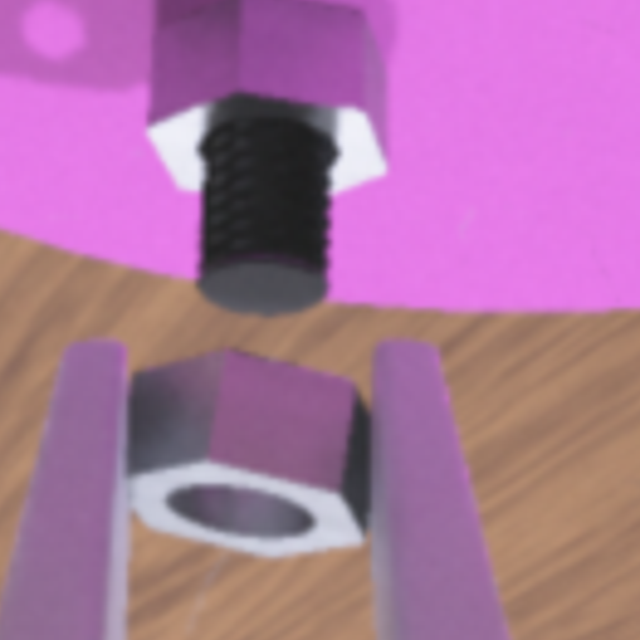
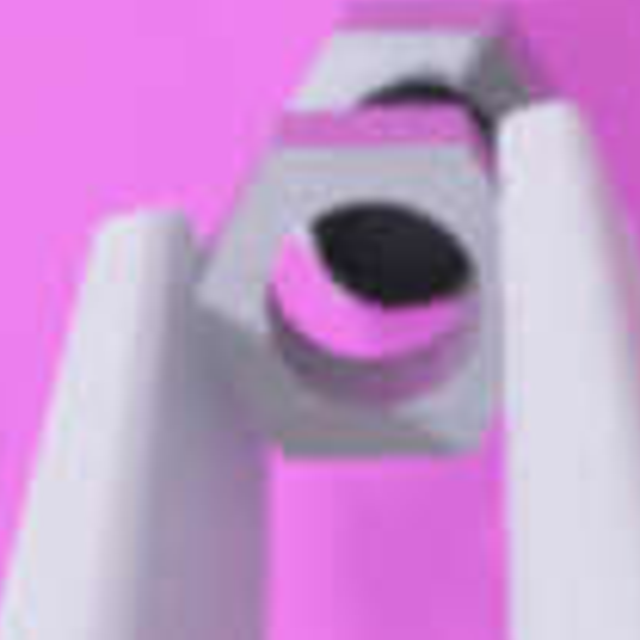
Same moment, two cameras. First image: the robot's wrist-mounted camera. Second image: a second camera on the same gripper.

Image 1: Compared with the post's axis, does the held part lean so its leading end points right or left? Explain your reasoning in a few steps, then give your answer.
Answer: Leading end at [259, 399]
10 mm back along its center line: [231, 566]
If it were straight, that would be at [252, 568]
The difference has a component of 21.1 px left
At about 18.23 px/mm, that's 21.1 / 18.23 = 1.2 mm
Its back end leans asin(1.2 / 10) = 7° that way, so its leading end points right
=> Right
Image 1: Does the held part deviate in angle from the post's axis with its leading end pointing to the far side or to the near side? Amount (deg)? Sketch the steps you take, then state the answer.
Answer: If it were straight, the held part would be seen about 68° from end-on
It's seen about 68° from end-on
Its back end leans 68 - 68 = 0°
=> 0°
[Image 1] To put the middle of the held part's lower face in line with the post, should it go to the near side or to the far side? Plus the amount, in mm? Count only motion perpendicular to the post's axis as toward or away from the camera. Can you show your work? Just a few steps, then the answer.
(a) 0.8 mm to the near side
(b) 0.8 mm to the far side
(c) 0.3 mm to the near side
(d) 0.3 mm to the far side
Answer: Image 1: leading end at [259, 399], post at [263, 290]
Image 2: leading end at [373, 257], post at [396, 229]
Let g be the gap along the axis, d the offset away from image 1's camera, and s the offset to the right in image 1
s ≈ 0.0 mm
In image 1 it looks 6.1 mm out along the axis: 0.91 g + 0.42 d = 6.1
In image 2 it looks 1.4 mm out along the axis: 0.32 g - 0.78 d + 0.54 s = 1.4
Solving: g = 6.3 mm, d = 0.8 mm
=> a
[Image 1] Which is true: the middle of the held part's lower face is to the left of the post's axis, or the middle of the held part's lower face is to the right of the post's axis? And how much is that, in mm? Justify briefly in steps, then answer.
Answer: Leading end at [259, 399], post at [263, 290]
Gap along the axis ≈ 6.4 mm
Pushed straight on, it lands at [263, 296]
Its miss has a component of 0.5 px right
Scale that way ≈ 17.41 px/mm
Offset = 0.5 / 17.41 = 0.0 mm
=> 0.0 mm
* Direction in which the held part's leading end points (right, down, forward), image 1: [0.15, -0.91, 0.40]
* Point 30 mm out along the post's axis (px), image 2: [306, 490]
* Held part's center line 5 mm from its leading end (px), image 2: [373, 292]
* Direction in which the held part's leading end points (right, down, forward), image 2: [0.00, -0.24, 0.97]
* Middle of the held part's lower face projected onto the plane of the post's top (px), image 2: [390, 212]
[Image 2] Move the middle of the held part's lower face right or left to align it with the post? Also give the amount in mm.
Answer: Right, 0.5 mm
